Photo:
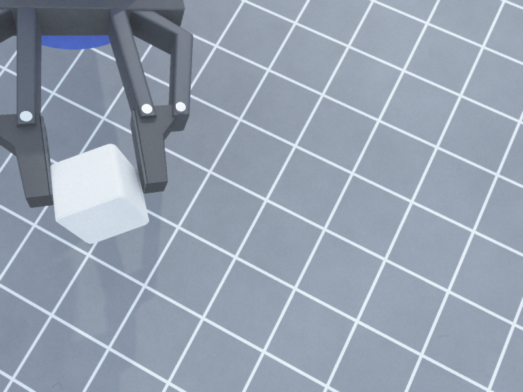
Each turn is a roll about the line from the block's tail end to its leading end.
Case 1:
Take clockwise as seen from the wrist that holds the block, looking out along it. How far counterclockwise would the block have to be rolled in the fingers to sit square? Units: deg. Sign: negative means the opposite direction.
24

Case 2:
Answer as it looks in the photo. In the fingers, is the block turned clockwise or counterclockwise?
counterclockwise
